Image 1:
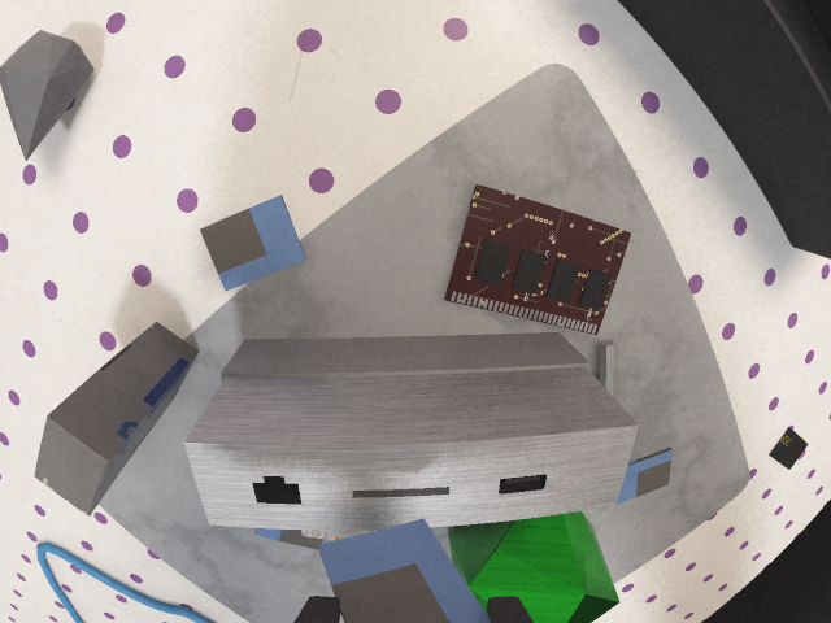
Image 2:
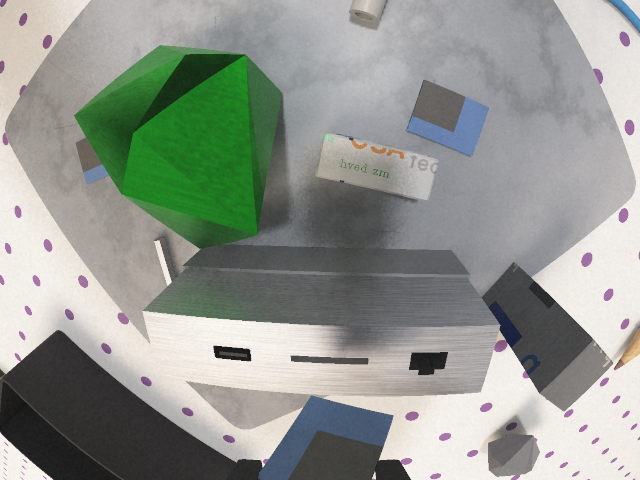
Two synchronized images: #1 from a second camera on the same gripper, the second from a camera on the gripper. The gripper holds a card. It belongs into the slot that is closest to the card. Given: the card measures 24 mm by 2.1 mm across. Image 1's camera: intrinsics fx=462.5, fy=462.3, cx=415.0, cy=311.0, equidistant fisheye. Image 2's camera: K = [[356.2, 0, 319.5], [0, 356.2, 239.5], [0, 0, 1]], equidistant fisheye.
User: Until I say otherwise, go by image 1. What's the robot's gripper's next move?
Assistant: Tilt the card's tail end 18 degrees left, pivoting on its leading end. Shift the card 7.1 mm right and 3.3 mm farther from the camera. Then push it straight in.
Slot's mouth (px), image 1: [401, 493]
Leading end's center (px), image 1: [372, 534]
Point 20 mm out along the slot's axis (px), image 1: [405, 550]
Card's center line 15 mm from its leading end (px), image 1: [396, 584]
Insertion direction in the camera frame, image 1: [-0.08, -0.31, 0.95]
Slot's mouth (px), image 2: [329, 360]
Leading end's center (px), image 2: [351, 407]
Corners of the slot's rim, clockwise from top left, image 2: [290, 355], [368, 358], [368, 364], [290, 361]
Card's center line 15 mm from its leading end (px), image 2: [332, 445]
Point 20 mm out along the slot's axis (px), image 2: [325, 404]
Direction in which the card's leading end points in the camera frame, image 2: [0.37, -0.29, 0.88]
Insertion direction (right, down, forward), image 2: [0.07, -0.31, 0.95]
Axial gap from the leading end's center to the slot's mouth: 17.7 mm
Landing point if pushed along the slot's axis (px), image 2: [351, 369]
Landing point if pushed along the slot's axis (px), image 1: [372, 484]
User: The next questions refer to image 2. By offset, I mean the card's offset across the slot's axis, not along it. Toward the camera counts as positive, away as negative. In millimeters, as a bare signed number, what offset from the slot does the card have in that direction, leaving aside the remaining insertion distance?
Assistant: -3.3
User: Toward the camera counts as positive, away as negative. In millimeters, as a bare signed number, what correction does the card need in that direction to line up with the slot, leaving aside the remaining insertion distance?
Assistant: 3.3
